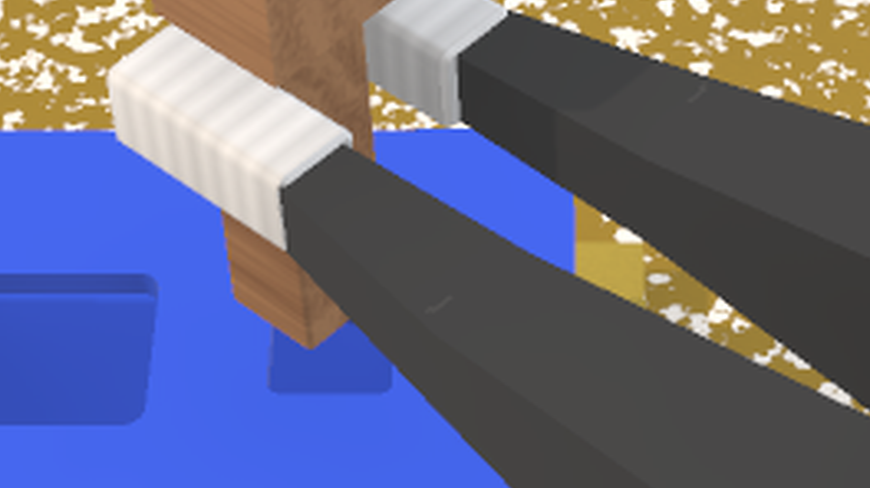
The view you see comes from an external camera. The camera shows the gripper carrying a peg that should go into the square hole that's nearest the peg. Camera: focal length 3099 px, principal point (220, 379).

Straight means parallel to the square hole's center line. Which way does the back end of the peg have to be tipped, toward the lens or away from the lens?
Away from the lens
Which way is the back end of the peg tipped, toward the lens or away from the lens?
Toward the lens
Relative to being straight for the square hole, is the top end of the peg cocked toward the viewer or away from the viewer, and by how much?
Toward the viewer, 2°
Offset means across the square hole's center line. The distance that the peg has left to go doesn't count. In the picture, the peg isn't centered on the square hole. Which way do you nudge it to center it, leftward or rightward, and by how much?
Rightward, 2 mm
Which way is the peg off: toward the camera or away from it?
Toward the camera, 3 mm.
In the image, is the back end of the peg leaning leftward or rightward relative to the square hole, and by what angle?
Leftward, 2°
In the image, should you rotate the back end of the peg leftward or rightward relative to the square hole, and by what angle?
Rightward, 2°
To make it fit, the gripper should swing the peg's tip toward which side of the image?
Left
